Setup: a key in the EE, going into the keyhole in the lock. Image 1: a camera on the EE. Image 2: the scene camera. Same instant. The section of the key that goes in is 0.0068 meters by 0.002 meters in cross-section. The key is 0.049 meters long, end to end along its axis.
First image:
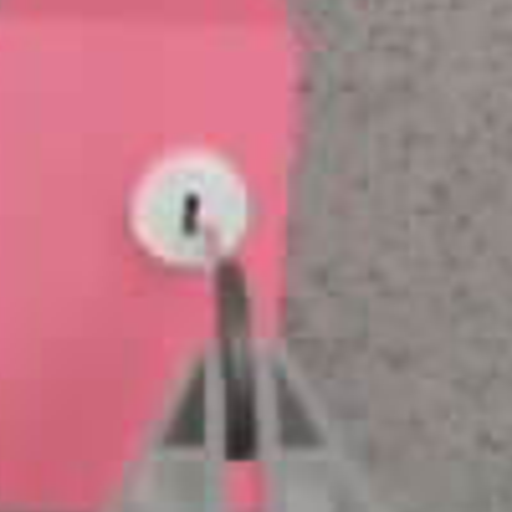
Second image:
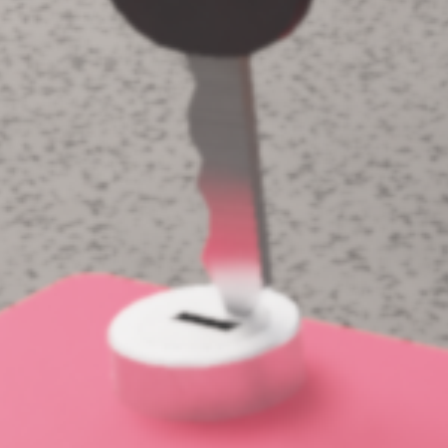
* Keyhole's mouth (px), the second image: [205, 321]
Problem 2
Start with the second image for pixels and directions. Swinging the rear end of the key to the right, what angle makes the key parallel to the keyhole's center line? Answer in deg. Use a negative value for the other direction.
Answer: 1
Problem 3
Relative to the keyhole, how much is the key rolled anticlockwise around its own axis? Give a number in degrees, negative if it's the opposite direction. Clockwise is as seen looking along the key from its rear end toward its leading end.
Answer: 3
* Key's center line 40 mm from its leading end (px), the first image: [235, 367]
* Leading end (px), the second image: [240, 312]
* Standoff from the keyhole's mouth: 0 mm
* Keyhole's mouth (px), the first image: [190, 214]
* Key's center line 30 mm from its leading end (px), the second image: [209, 11]
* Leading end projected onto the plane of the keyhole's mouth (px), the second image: [241, 314]
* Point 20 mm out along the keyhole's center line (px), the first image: [197, 279]
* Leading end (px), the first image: [208, 226]
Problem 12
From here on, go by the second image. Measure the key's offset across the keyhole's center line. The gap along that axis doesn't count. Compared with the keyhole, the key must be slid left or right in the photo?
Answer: Left
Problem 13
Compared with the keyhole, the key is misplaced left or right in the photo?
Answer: Right
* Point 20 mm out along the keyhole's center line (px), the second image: [186, 124]
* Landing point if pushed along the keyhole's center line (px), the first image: [208, 226]
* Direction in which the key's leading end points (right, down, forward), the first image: [-0.08, -0.29, 0.95]
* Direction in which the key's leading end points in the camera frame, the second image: [0.06, 0.94, 0.33]
